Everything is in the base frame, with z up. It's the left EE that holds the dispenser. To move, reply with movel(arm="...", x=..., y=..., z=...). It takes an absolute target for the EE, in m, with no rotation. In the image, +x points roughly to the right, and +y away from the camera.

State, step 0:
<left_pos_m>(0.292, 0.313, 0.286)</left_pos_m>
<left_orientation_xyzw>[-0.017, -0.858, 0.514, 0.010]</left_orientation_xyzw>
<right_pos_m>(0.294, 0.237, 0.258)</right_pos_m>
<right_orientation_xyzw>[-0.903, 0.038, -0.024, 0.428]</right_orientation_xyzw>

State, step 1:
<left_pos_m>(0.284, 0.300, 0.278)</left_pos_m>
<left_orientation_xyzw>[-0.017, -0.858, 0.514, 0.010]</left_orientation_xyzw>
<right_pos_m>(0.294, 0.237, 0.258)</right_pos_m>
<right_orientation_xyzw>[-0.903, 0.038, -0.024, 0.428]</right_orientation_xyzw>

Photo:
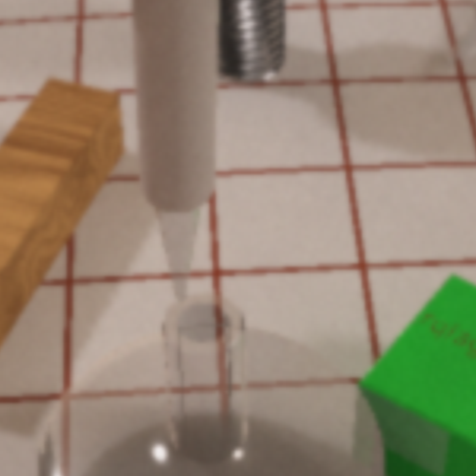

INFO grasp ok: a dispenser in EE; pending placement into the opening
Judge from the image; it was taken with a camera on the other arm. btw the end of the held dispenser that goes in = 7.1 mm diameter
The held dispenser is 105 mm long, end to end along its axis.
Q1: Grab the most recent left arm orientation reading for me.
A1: [-0.017, -0.858, 0.514, 0.010]
